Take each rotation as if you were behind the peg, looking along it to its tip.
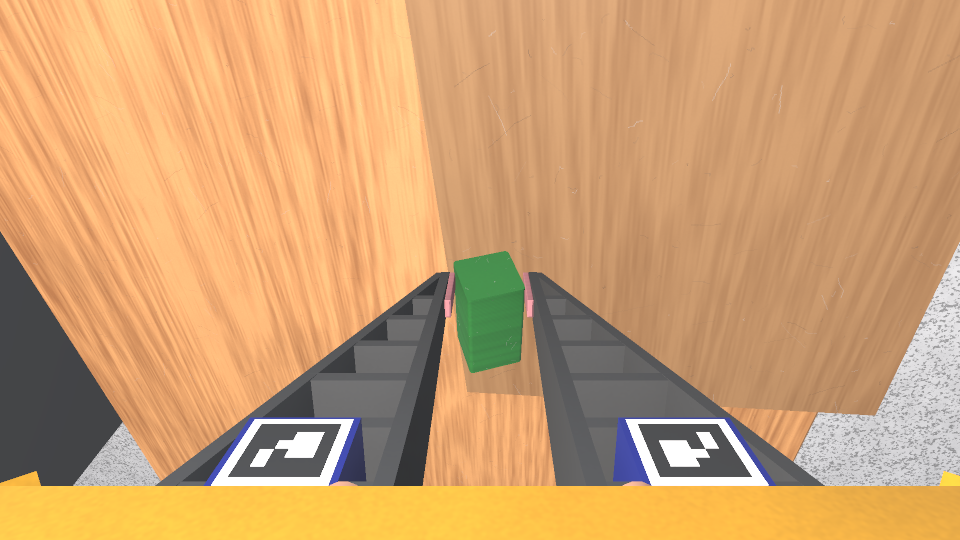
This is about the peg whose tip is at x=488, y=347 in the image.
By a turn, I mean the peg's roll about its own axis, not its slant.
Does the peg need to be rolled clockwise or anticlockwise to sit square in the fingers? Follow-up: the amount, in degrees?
clockwise, 17°
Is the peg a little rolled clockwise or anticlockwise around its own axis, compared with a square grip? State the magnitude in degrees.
anticlockwise, 17°
